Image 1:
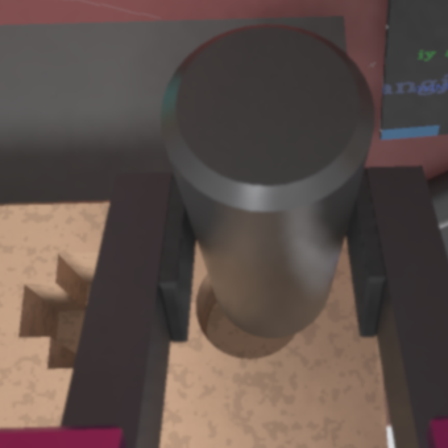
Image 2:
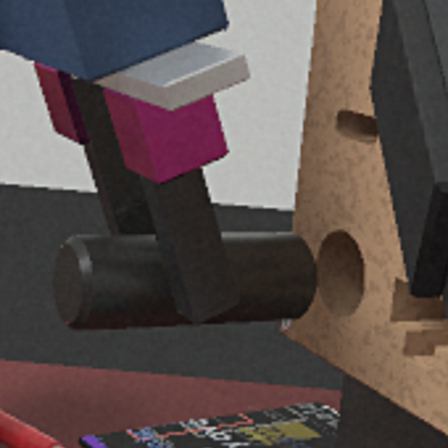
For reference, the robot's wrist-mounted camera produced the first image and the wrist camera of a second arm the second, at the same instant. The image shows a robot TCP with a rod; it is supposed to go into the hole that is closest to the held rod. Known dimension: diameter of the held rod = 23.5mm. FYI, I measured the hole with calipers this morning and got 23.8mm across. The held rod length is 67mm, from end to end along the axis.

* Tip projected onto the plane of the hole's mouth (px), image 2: x=329, y=274
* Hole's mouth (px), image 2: x=340, y=273
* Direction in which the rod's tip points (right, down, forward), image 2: [0.90, 0.03, 0.43]
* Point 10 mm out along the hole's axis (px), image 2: x=308, y=274
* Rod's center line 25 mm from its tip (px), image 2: x=216, y=278
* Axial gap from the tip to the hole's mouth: 10.2 mm
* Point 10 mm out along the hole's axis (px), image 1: x=248, y=291
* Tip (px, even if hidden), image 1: x=272, y=282

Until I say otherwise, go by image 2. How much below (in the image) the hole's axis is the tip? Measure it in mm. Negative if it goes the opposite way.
+0.1

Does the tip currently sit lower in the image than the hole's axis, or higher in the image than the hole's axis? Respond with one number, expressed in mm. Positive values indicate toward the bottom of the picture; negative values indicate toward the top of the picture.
+0.1
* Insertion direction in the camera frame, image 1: [0.01, 0.35, 0.94]
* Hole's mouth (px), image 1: x=250, y=304
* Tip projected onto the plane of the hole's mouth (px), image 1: x=272, y=296

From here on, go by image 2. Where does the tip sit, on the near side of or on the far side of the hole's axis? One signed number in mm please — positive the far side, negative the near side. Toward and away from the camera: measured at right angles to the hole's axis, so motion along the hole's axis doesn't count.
+5.2

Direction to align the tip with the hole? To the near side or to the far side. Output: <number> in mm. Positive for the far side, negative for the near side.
-5.2
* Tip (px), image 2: x=297, y=275
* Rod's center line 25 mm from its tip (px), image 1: x=271, y=240

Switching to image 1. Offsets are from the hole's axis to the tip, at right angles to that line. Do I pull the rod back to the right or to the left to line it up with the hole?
left
